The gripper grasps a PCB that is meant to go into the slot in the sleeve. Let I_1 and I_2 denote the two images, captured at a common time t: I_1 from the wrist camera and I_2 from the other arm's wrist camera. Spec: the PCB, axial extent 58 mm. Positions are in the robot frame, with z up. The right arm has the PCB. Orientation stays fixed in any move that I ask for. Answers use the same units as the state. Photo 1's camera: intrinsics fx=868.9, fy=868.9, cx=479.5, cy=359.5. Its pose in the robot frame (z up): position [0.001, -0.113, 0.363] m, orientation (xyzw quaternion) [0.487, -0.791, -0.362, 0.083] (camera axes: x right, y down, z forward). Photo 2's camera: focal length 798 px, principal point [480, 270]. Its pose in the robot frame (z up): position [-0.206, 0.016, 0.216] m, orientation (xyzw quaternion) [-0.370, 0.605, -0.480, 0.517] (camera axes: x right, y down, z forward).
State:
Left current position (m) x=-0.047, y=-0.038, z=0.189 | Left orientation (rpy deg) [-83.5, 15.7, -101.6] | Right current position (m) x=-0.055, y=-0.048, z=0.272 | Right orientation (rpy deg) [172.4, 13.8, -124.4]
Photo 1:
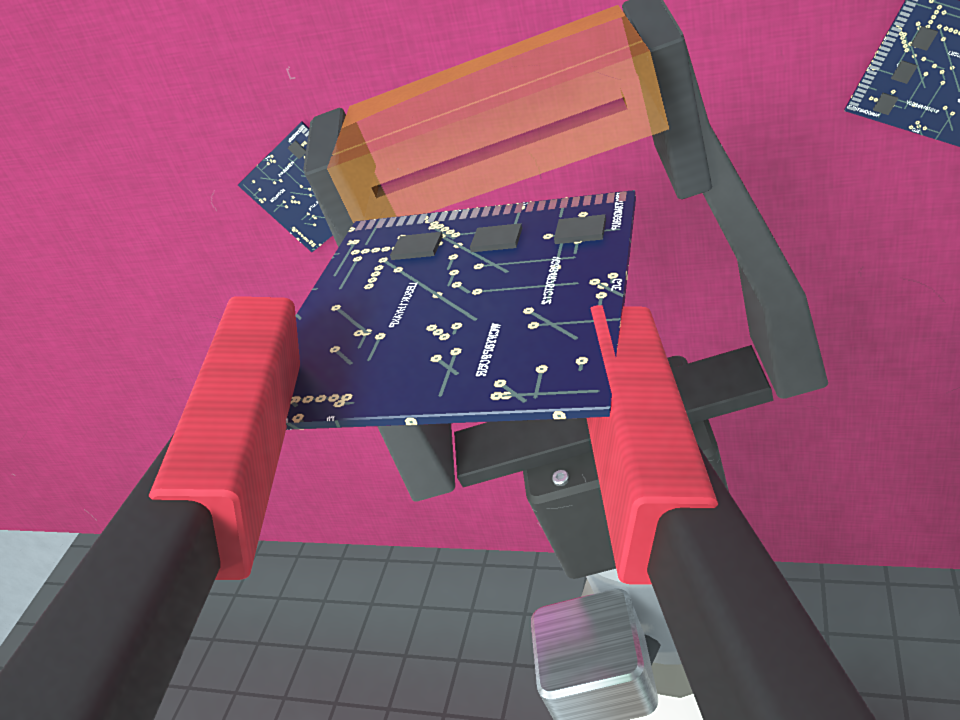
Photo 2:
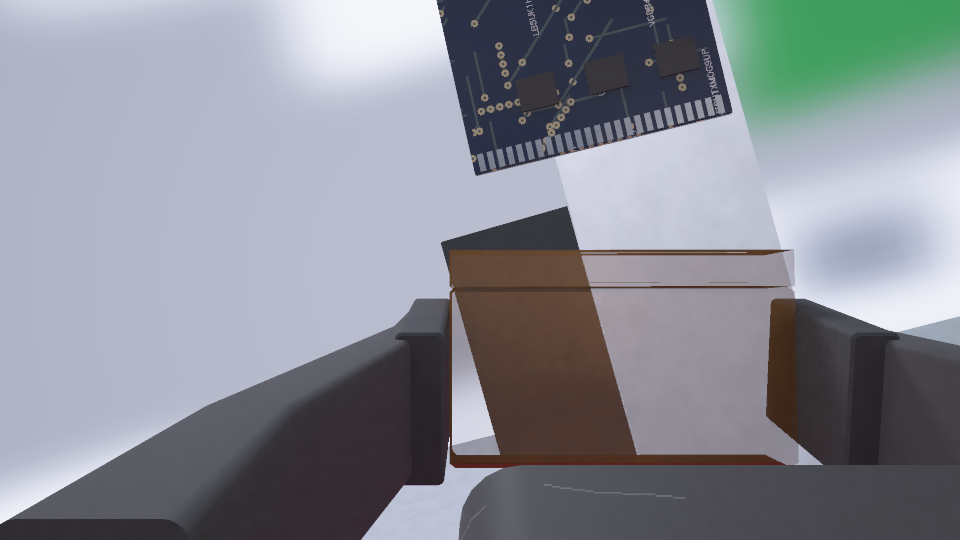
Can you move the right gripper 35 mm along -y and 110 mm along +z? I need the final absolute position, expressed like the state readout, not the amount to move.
x=-0.055, y=-0.083, z=0.382
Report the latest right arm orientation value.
[172.4, 13.8, -124.4]
